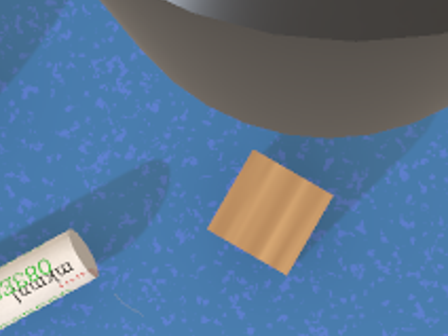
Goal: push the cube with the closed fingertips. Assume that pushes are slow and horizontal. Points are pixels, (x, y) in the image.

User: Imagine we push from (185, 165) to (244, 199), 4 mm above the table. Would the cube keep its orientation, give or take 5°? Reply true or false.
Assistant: true
